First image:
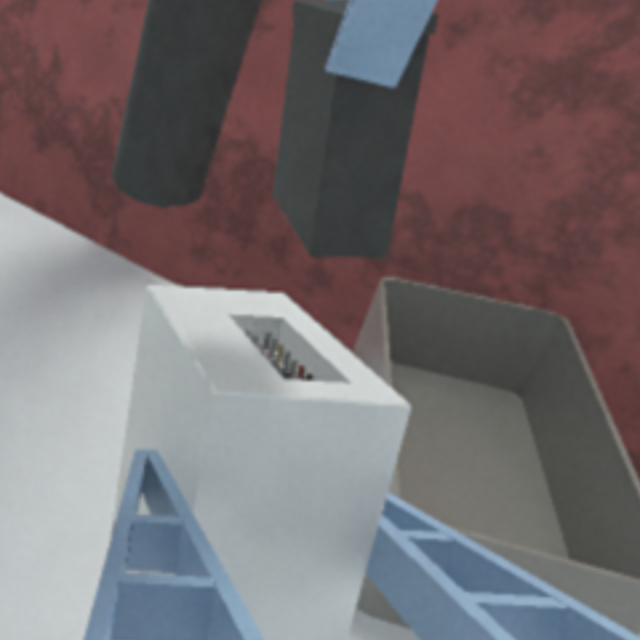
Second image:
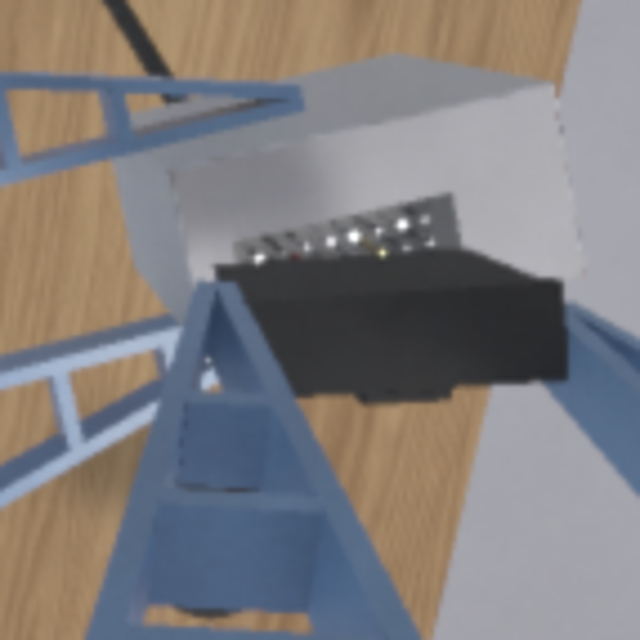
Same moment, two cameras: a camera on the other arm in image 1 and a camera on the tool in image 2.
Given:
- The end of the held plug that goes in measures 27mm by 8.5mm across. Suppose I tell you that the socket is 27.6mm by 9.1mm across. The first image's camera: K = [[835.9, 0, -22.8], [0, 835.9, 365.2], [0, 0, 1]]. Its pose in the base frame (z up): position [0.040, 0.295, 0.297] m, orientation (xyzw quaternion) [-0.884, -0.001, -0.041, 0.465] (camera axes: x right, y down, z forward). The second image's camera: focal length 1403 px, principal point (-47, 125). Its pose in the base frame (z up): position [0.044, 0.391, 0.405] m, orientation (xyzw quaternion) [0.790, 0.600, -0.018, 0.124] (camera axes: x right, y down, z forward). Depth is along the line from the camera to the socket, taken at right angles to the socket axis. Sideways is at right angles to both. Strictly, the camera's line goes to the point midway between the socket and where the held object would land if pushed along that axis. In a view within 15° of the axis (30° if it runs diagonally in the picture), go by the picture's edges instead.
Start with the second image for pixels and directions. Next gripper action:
Swing the held plug's rear end 6 degrees to the right and 4 degrees toward the bottom of the picture, pivoting on its leading end. Roll it 8 degrees anticlockwise, as seen from its rear end. Move the held plug 0.0069 m to the right and 0.0006 m toward the top of the picture. Then slide it straight in.
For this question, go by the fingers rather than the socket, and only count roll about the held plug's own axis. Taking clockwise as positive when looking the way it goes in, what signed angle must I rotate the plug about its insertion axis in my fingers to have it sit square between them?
8°
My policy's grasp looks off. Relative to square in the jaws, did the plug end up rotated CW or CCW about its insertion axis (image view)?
CCW
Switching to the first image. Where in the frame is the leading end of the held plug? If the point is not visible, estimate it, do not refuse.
(322, 224)
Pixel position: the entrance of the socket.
(283, 345)
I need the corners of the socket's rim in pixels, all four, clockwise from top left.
(227, 313), (283, 317), (353, 383), (283, 379)
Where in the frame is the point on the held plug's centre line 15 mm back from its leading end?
(341, 104)
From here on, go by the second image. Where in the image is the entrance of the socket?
(349, 253)
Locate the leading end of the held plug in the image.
(341, 294)
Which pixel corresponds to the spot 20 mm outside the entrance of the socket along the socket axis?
(407, 291)
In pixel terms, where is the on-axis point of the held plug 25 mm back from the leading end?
(401, 339)
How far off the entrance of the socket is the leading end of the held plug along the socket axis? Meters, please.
0.0191 m
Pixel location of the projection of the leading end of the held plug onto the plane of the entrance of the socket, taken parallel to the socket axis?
(292, 257)
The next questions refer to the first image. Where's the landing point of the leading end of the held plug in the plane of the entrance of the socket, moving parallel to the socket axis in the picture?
(293, 361)
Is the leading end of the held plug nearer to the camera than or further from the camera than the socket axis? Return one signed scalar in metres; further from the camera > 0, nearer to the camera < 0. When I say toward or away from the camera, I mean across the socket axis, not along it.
-0.0067
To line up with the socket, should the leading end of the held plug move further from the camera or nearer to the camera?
Further
